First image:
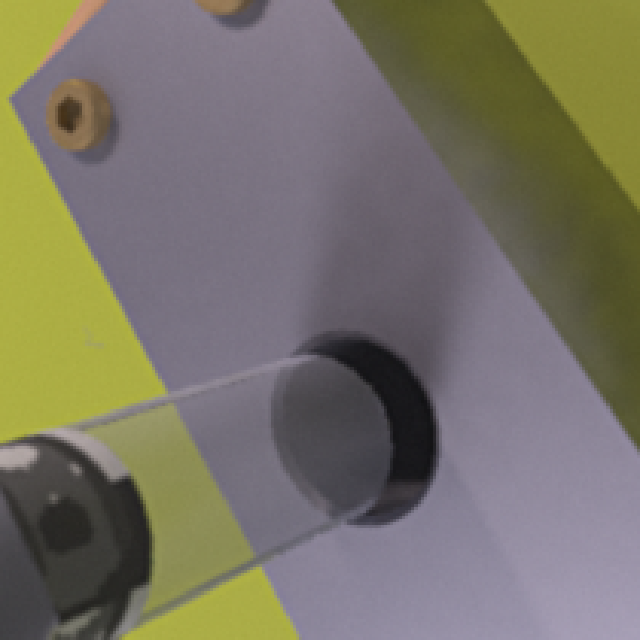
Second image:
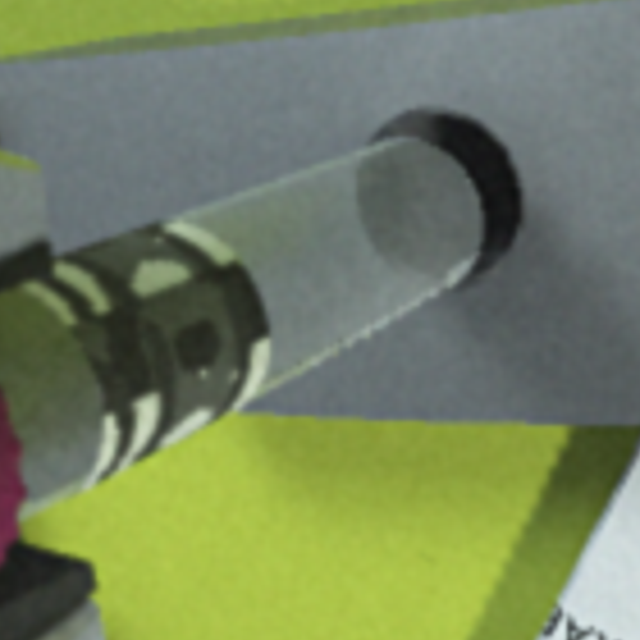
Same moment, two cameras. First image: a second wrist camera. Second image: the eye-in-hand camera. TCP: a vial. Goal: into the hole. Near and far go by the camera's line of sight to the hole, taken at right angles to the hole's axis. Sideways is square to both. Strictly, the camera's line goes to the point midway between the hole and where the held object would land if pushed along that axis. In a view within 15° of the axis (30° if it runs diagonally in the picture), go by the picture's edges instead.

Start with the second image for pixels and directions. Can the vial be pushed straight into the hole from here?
Yes. It's lined up and straight, so guide it straight in.

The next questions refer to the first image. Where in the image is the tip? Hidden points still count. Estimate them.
[325, 435]

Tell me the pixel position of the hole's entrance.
[352, 427]

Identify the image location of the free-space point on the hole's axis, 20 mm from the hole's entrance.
[174, 499]

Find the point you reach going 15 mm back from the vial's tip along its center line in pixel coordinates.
[189, 489]

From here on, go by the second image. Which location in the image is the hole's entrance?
[438, 199]

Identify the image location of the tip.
[415, 213]

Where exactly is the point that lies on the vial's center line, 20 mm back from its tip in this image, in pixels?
[240, 295]

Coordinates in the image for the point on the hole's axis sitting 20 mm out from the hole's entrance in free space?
[273, 276]

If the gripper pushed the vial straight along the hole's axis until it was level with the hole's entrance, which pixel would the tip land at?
[441, 201]

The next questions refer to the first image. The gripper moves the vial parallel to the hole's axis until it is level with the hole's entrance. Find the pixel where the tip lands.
[352, 424]
